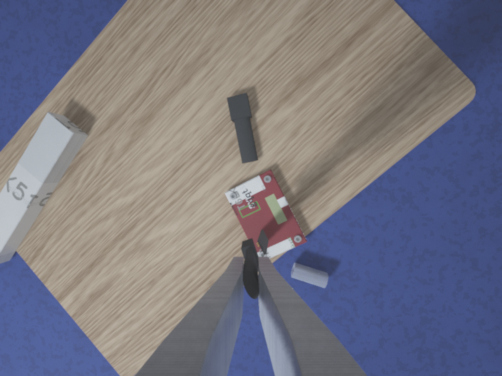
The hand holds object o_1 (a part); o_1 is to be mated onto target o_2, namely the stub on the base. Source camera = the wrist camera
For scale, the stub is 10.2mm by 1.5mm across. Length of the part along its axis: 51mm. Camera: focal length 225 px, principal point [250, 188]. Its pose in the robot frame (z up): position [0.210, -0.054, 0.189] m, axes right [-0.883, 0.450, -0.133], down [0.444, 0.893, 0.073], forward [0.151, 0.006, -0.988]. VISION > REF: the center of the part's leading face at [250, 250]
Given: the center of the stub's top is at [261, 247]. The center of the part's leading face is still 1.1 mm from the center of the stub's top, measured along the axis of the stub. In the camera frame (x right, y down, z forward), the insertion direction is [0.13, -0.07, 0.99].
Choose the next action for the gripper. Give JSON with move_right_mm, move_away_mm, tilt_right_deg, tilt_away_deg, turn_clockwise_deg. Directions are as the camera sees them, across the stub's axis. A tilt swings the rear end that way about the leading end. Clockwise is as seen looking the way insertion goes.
{"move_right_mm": 6.0, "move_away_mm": -3.9, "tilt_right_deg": -6, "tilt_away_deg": 6, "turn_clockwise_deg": -8}
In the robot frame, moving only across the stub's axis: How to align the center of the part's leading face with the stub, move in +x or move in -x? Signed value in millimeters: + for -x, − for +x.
7.0
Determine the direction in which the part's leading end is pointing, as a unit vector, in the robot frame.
[0.15, 0.01, -0.99]
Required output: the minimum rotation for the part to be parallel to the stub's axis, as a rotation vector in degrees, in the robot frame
[0, 9, 0]
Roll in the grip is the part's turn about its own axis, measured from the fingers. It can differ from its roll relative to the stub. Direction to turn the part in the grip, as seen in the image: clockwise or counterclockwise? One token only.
clockwise
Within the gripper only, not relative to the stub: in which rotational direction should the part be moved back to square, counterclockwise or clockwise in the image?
Clockwise
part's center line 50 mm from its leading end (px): [250, 283]
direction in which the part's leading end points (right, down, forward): [0.00, 0.00, 1.00]
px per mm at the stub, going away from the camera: 1.5
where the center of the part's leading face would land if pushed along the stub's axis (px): [251, 250]
